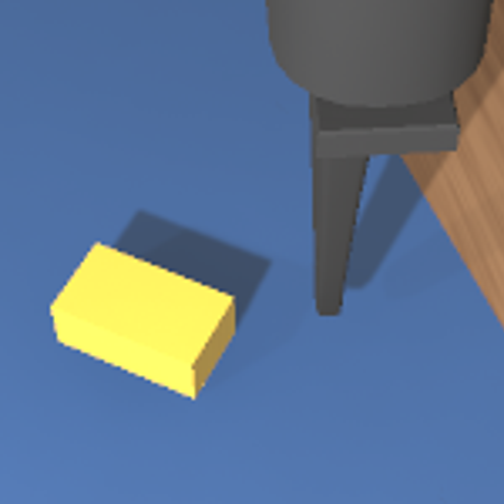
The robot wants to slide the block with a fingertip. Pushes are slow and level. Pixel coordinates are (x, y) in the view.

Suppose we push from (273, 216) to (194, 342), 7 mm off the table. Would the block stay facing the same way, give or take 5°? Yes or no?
No
